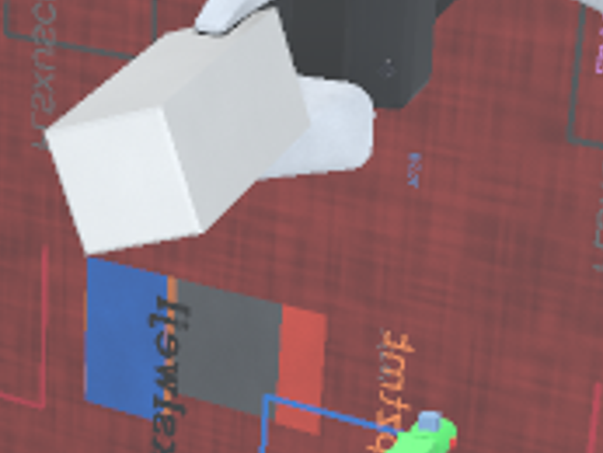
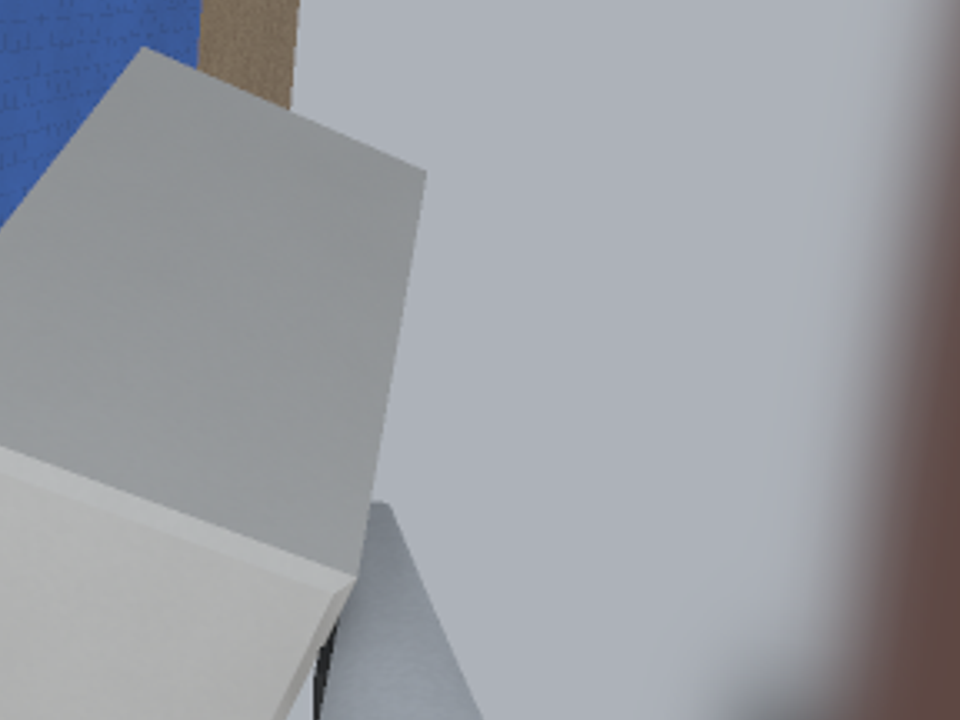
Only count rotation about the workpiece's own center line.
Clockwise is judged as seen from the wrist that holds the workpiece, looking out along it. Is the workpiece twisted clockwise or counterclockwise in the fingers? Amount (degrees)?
20° clockwise
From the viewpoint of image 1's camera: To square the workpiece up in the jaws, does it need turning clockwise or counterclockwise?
clockwise
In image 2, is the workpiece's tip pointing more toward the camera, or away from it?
away
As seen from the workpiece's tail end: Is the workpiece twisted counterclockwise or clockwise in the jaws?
clockwise
